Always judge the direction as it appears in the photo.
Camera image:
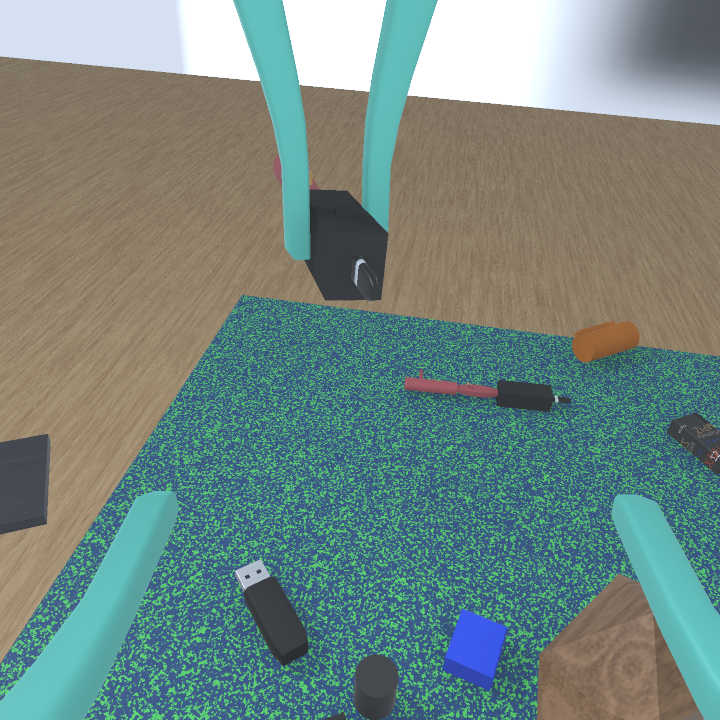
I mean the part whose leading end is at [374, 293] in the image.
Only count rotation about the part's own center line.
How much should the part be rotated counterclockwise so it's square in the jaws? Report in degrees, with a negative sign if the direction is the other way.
+4

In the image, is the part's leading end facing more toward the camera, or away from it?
toward
